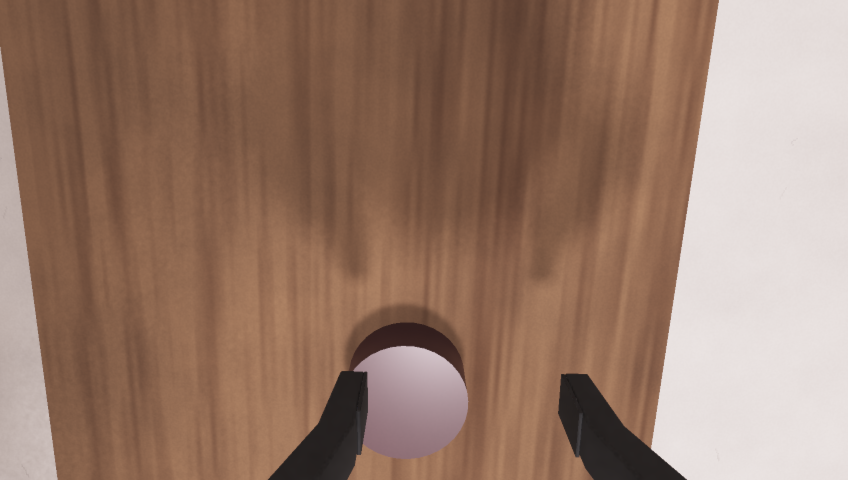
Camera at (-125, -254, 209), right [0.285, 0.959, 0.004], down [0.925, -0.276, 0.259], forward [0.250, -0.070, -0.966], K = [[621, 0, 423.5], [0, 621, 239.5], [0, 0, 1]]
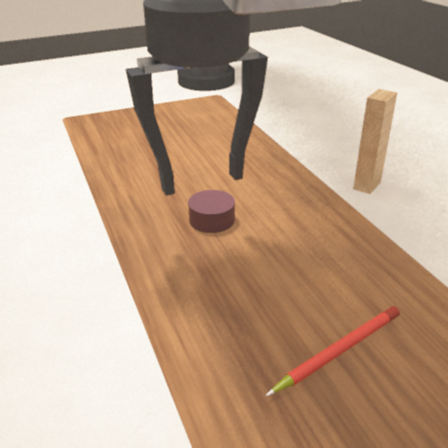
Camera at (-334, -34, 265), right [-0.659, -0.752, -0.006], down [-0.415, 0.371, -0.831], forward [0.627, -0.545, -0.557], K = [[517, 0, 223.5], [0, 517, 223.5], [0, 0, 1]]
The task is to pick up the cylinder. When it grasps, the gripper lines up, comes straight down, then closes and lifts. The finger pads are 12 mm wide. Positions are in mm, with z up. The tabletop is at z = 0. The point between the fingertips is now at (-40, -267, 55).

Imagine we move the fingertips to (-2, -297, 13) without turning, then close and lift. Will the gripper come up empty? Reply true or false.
true

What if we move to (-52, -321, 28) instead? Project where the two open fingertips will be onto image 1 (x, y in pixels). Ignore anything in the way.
(202, 361) and (368, 363)

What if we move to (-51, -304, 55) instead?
(226, 391) and (418, 393)
